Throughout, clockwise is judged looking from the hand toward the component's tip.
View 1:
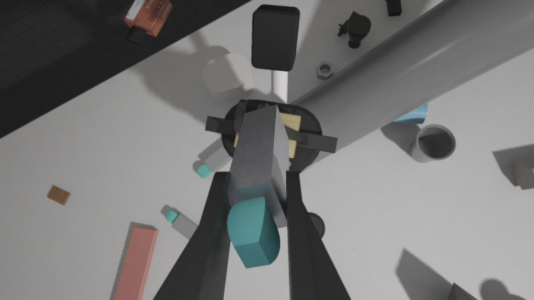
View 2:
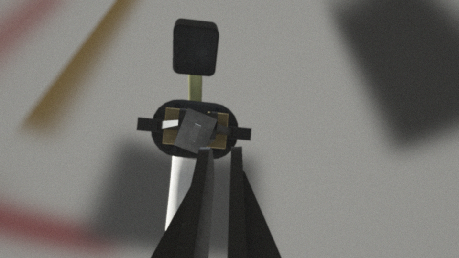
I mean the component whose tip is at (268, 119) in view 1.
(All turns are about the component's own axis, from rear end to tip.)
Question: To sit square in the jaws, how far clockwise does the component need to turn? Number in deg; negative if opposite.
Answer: 16
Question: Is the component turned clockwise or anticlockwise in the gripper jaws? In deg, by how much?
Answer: anticlockwise, 16°
